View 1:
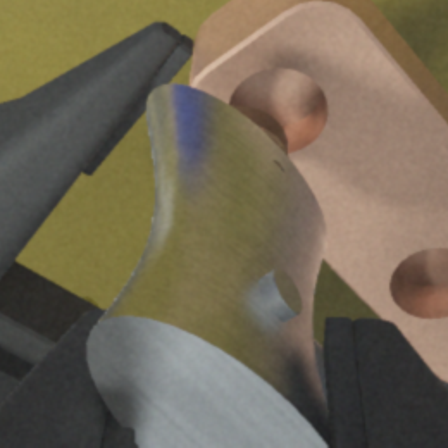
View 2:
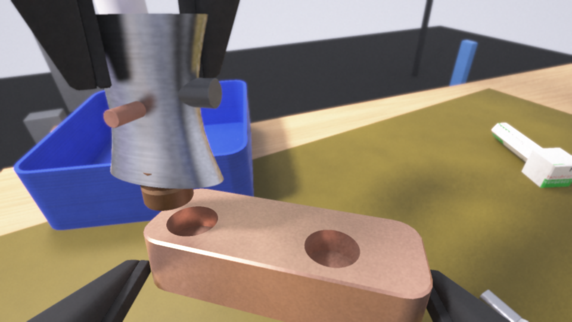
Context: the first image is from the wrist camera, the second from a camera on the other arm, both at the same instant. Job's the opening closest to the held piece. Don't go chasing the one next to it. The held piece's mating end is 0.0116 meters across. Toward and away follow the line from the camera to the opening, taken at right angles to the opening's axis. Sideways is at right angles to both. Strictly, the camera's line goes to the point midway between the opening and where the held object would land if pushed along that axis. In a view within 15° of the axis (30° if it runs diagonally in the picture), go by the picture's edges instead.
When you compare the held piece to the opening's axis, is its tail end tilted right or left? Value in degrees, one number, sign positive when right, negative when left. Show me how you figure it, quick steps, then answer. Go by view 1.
Tip at [241, 144]
30 mm back along its center line: [232, 330]
If it were straight, that would be at [237, 336]
The difference has a component of 5.1 px left
At about 11.1 px/mm, that's 5.1 / 11.1 = 0.5 mm
Its tail end leans asin(0.5 / 30) = 1° that way, so its tip points right
Answer: -1
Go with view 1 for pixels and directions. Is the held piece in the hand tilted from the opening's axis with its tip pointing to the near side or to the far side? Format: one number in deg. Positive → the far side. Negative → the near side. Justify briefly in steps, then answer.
If it were straight, the held piece would be seen about 34° from end-on
It's seen about 33° from end-on
Its tail end leans 34 - 33 = 1° to the near side, so its tip points to the far side
Answer: 1
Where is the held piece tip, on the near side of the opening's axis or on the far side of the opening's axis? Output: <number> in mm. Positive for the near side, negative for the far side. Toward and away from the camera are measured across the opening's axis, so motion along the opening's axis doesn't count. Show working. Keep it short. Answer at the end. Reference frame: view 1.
View 1: tip at [241, 144], opening at [277, 112]
View 2: tip at [169, 198], opening at [192, 220]
Let g be the gap along the axis, d the offset away from view 1's camera, and s the offset to the right in view 1
s ≈ -4.8 mm
In view 1 it looks 3.7 mm out along the axis: 0.53 g + 0.84 d + 0.03 s = 3.7
In view 2 it looks 6.2 mm out along the axis: 0.82 g - 0.54 d + 0.18 s = 6.2
Solving: g = 8.2 mm, d = -0.6 mm
Answer: 0.6
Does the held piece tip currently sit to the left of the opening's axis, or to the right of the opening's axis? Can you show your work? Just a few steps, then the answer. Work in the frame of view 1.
Tip at [241, 144], opening at [277, 112]
Gap along the axis ≈ 8.2 mm
Pushed straight in, it lands at [241, 108]
Its miss has a component of 36.3 px left
Scale that way ≈ 7.62 px/mm
Offset = 36.3 / 7.62 = 4.8 mm
Answer: left
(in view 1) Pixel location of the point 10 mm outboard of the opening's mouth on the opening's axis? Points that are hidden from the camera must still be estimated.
[280, 157]
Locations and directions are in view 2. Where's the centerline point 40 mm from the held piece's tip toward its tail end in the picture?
[138, 21]
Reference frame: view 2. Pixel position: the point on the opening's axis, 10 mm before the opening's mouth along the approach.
[188, 187]
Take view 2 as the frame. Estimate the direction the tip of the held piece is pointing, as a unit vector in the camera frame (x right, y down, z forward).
[0.00, 0.92, 0.40]
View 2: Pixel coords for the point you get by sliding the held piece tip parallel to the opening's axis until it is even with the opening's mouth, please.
[174, 225]
